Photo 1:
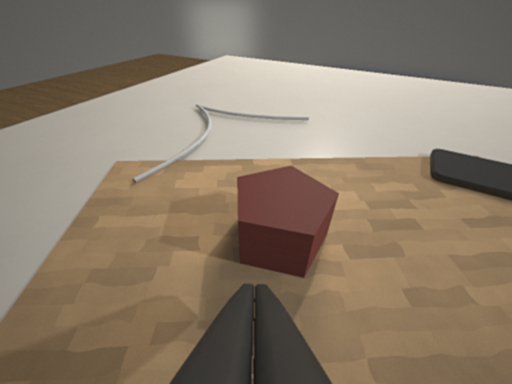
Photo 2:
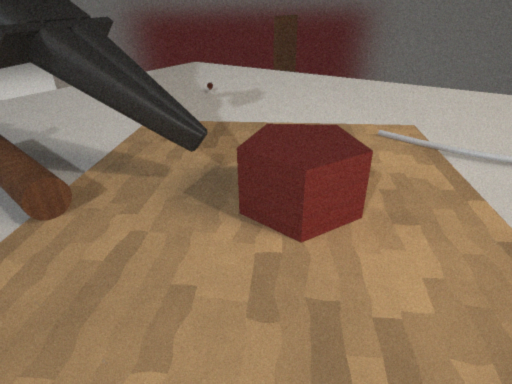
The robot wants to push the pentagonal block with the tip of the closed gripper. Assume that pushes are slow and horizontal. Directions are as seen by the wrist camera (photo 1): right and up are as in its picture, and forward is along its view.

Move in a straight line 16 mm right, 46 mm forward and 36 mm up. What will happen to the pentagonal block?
It slides along with almost no turn.

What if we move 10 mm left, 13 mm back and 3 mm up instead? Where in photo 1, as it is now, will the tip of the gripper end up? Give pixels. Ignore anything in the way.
(231, 302)

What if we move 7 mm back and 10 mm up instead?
(254, 282)

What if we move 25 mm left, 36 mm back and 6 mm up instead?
(185, 323)

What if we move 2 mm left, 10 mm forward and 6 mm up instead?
(251, 280)
